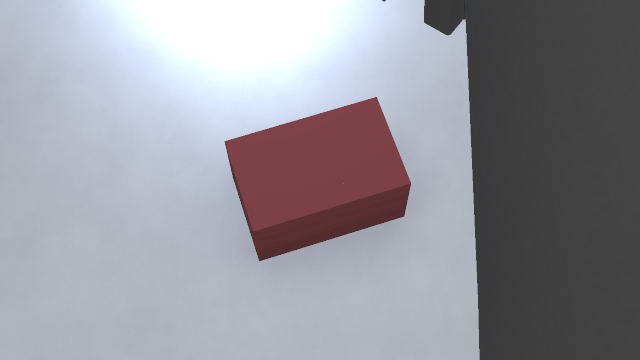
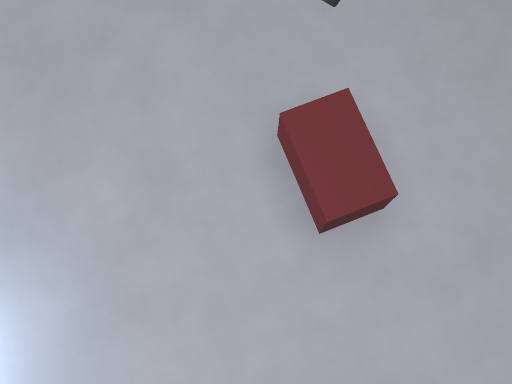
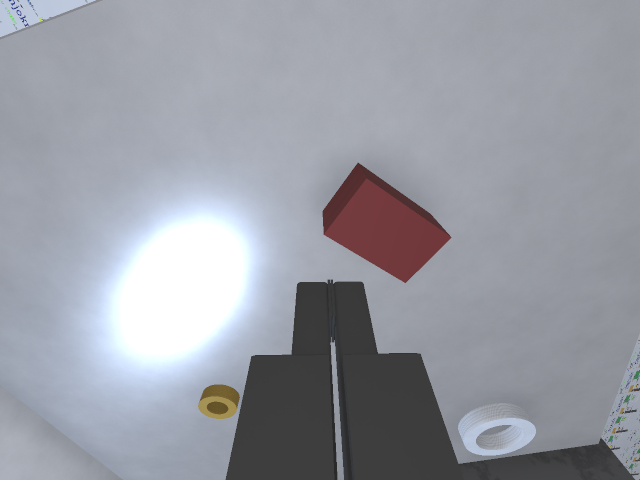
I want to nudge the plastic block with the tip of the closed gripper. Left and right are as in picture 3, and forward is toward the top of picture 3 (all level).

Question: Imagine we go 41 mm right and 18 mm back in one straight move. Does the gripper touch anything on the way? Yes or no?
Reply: No
